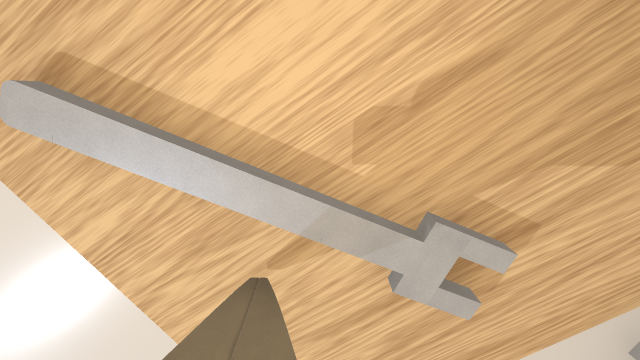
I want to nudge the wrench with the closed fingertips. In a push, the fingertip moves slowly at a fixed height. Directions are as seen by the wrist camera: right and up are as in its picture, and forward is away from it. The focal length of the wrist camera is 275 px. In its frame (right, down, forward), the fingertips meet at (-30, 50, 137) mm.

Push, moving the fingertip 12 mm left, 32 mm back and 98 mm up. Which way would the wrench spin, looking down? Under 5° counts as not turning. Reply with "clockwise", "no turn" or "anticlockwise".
clockwise
